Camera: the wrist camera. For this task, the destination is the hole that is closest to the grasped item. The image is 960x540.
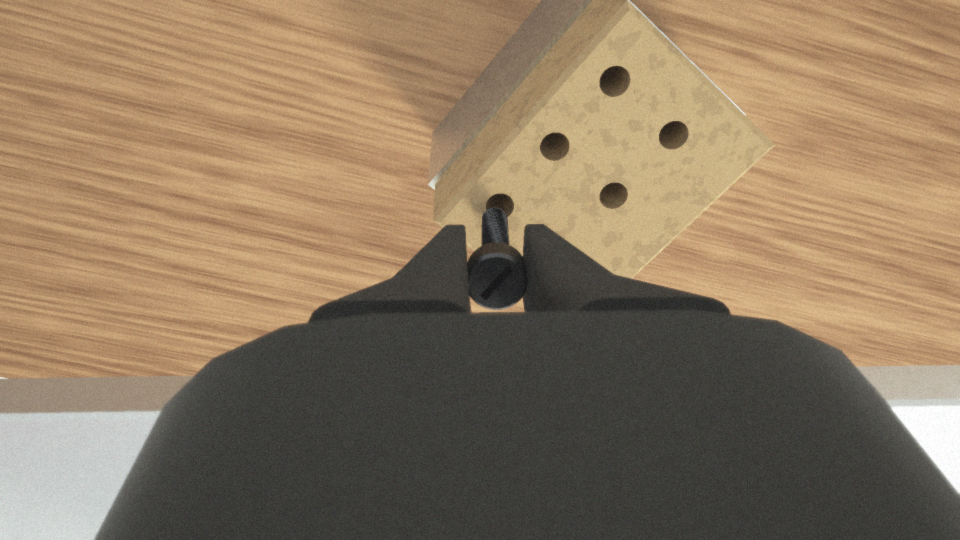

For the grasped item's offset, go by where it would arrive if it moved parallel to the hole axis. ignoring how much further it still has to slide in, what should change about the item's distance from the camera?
make it closer
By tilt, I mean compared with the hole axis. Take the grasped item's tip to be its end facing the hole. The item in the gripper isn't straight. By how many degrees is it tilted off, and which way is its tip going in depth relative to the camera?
7°, tip away from the camera
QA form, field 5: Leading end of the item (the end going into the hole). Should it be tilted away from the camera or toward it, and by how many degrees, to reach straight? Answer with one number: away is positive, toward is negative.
-7°
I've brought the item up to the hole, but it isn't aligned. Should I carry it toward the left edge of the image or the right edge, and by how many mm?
The right edge, 1.3 mm
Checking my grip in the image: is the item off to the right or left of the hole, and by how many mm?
Left, 1.3 mm
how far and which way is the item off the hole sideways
1.3 mm left
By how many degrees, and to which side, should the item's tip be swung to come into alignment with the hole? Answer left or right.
2 degrees, left
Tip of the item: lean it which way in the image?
Left
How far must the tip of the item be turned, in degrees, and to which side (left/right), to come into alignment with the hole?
2 degrees, left
